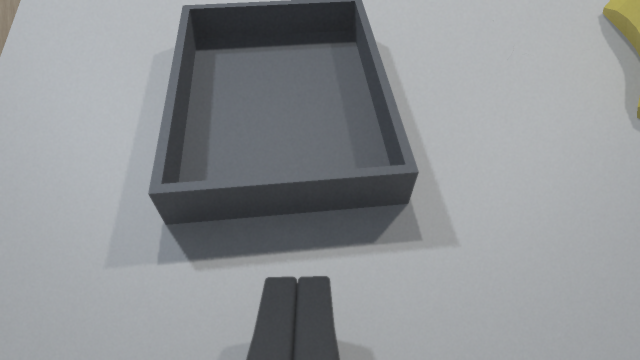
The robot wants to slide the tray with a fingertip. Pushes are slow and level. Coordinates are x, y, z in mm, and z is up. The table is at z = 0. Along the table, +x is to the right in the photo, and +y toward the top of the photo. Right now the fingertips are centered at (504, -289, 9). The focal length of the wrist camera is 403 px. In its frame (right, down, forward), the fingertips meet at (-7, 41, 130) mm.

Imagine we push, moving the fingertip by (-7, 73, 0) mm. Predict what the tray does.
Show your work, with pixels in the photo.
The push goes from (298, 307) to (286, 140).
In the photo, it goes mostly up.
The center of mass is at (280, 97).
The push's line passes through the center of mass.
Pushing up, through the center of mass, slides it with almost no turn.
Answer: It slides along with almost no turn.

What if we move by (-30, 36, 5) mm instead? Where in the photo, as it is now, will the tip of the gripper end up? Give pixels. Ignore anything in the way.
(220, 205)
